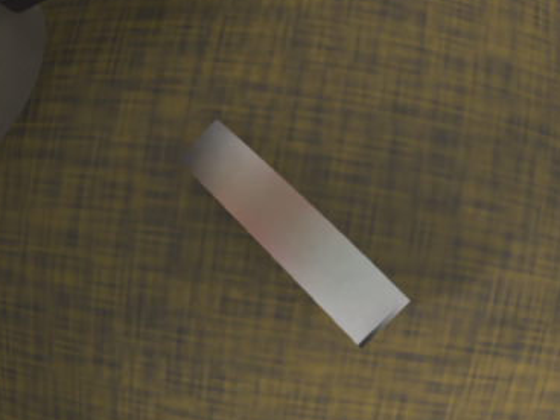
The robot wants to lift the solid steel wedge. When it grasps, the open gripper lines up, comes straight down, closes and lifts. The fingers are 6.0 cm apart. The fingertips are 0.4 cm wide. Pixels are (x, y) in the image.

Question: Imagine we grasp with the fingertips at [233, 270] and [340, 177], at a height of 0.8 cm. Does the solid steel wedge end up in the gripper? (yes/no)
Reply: yes
